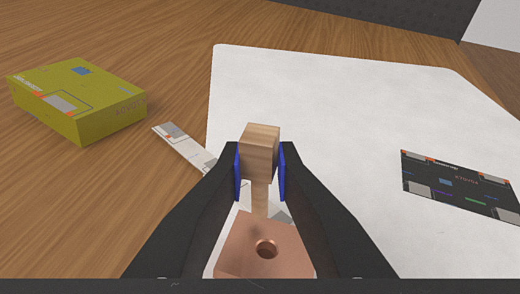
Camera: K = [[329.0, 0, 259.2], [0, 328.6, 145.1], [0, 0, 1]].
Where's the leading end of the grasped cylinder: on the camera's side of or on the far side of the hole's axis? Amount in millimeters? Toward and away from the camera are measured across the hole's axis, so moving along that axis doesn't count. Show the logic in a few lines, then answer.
Lower end at (259, 214), hole at (266, 248)
Gap along the axis ≈ 6.7 mm
Pushed straight in, it lands at (257, 223)
Its miss has a component of 22.4 px away from the camera
Scale that way ≈ 1.65 px/mm
Offset = 22.4 / 1.65 = 13.6 mm
=> 13.6 mm to the far side

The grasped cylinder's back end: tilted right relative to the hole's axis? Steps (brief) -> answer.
Lower end at (259, 214)
50 mm back along its center line: (259, 134)
If it were straight, that would be at (277, 132)
The difference has a component of 16.2 px left
At about 2.49 px/mm, that's 16.2 / 2.49 = 6.5 mm
Its back end leans asin(6.5 / 50) = 7° that way, so its lower end points right
=> no

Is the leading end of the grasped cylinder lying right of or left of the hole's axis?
left

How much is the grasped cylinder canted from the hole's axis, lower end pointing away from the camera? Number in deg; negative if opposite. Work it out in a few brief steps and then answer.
Lower end at (259, 214)
50 mm back along its center line: (259, 134)
If it were straight, that would be at (277, 132)
The difference has a component of 4.7 px towards the camera
At about 1.4 px/mm, that's 4.7 / 1.4 = 3.4 mm
Its back end leans asin(3.4 / 50) = 4° that way, so its lower end points away from the camera
=> 4
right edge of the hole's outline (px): (277, 251)
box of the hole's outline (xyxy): [256, 240, 277, 257]
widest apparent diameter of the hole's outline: 21 px
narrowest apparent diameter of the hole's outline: 17 px
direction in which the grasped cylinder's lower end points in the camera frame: [0.00, 0.78, 0.63]
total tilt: 8°
